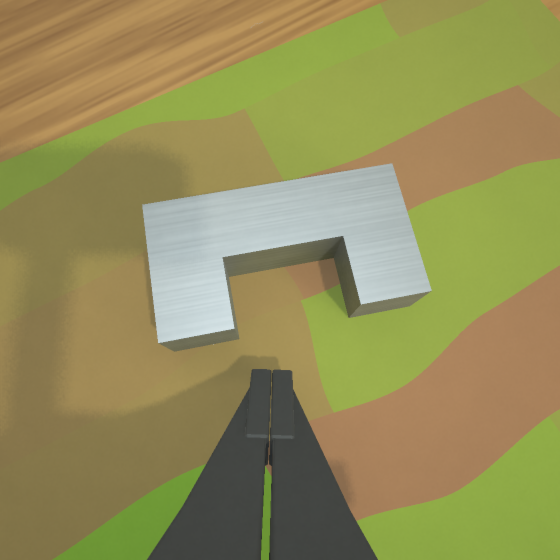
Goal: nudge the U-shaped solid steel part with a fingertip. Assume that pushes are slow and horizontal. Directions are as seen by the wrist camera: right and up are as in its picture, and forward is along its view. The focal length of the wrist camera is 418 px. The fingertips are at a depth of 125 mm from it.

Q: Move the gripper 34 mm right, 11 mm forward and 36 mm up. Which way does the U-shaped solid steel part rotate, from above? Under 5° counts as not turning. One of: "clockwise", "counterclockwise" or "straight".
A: counterclockwise
